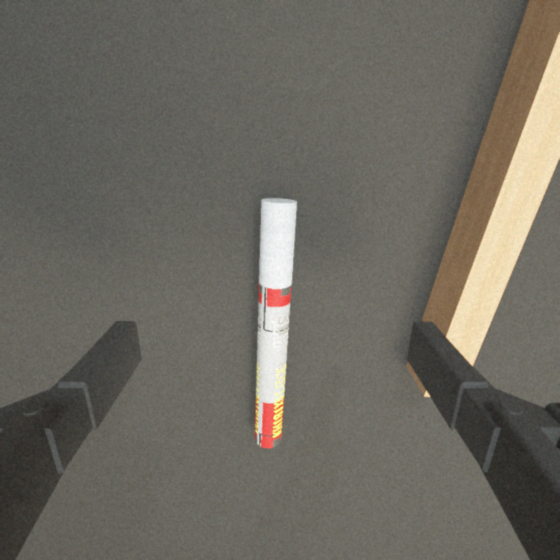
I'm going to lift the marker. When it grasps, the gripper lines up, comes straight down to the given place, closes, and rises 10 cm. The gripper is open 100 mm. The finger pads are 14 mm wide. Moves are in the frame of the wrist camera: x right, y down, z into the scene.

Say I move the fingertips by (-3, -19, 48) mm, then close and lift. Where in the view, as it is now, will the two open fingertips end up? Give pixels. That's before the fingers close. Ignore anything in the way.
(172, 287) and (368, 288)

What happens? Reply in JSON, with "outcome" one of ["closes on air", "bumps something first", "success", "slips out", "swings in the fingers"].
{"outcome": "success"}

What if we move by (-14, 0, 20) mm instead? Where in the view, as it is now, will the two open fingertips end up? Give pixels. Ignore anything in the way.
(126, 332) and (359, 332)
